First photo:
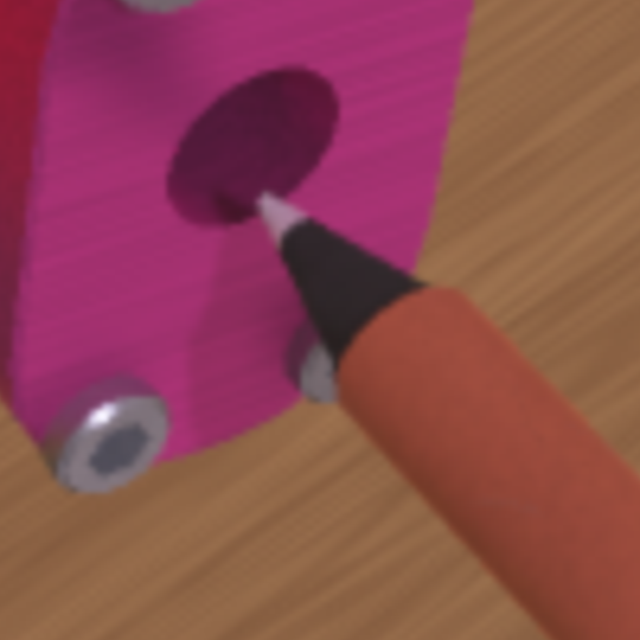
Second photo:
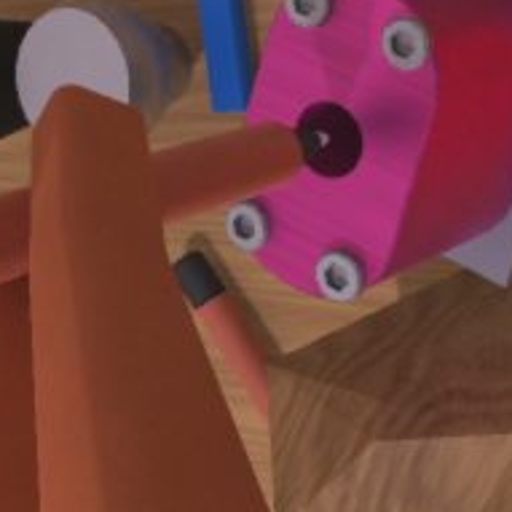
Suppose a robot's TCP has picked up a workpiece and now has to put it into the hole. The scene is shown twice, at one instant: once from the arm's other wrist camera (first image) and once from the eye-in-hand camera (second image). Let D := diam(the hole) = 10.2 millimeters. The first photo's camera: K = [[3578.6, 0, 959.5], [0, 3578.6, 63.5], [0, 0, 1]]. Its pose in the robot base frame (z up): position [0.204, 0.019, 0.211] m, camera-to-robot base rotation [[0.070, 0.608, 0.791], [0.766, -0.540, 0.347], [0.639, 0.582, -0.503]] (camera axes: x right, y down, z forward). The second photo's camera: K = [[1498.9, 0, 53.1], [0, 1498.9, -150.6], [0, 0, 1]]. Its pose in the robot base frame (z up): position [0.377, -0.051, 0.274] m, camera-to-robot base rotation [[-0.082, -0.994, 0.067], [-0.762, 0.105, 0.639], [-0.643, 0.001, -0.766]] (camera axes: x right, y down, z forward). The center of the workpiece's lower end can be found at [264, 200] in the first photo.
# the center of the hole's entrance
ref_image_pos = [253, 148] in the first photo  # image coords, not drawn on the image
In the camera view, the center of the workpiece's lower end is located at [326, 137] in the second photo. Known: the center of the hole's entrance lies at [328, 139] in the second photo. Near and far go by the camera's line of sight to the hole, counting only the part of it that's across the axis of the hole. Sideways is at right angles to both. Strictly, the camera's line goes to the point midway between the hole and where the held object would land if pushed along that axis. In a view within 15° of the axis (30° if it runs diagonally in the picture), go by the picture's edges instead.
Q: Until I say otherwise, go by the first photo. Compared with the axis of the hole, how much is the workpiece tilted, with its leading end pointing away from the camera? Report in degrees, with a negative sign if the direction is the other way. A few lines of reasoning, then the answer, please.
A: Leading end at [264, 200]
20 mm back along its center line: [492, 446]
If it were straight, that would be at [489, 451]
The difference has a component of 1.4 px nearer to the camera
At about 10.77 px/mm, that's 1.4 / 10.77 = 0.1 mm
Its rear end leans asin(0.1 / 20) = 0° that way
Answer: 0

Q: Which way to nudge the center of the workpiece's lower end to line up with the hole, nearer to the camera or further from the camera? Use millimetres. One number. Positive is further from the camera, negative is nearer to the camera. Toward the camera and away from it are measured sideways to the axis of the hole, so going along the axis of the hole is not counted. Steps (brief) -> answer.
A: The first photo: leading end at [264, 200], hole at [253, 148]
The second photo: leading end at [326, 137], hole at [328, 139]
Let g be the gap along the axis, d the offset away from the first photo's camera, and s the offset to the right in the first photo
s ≈ -1.4 mm
In the first photo it looks 2.3 mm out along the axis: 0.8 g + 0.6 d = 2.3
In the second photo it looks -0.4 mm across the axis (down is positive): -1.0 d - 0.04 s = -0.4
Solving: g = 2.5 mm, d = 0.5 mm
Answer: -0.5
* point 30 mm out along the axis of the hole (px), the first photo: [598, 527]
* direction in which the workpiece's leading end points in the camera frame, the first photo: [-0.65, -0.57, 0.51]
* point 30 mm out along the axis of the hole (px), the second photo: [199, 177]
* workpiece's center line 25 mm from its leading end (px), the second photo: [217, 170]
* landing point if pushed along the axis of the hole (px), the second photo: [336, 134]
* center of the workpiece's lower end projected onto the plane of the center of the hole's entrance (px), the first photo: [236, 170]

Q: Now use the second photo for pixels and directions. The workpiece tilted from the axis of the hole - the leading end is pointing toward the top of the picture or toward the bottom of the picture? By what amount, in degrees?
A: 0 deg
